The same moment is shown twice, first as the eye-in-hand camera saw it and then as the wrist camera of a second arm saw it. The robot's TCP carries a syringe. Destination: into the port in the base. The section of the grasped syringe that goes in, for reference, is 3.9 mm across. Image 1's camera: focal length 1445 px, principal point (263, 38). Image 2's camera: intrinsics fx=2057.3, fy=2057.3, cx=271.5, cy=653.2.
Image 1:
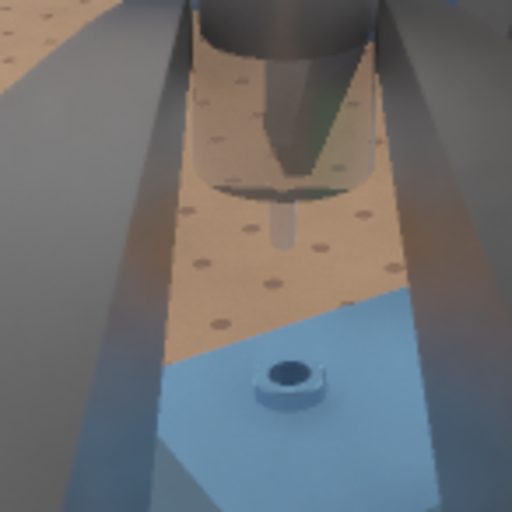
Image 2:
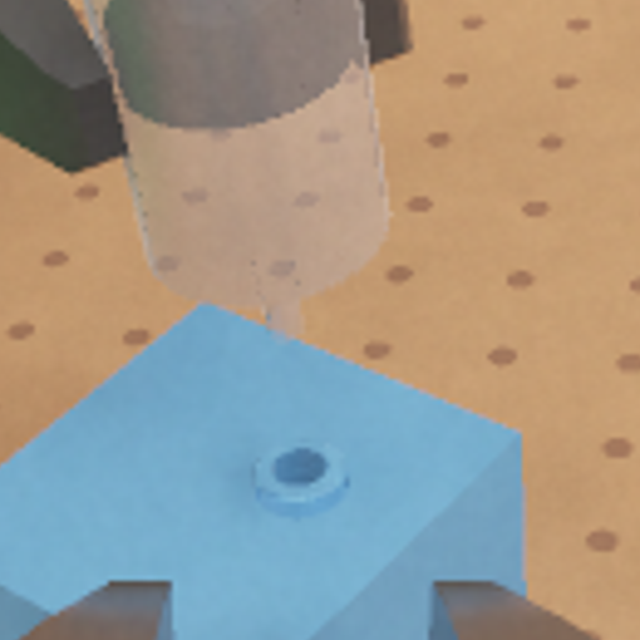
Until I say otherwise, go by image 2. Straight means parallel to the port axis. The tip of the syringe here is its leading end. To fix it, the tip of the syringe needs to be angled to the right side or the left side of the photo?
It needs to be angled to the left side.

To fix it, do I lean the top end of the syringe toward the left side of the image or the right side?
Right side

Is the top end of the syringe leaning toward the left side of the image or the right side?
Left side

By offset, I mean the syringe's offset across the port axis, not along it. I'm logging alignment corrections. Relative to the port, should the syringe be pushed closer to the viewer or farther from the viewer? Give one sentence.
It should be pushed farther from the viewer.

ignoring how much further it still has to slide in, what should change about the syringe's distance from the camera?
make it farther

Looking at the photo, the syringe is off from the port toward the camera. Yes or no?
Yes
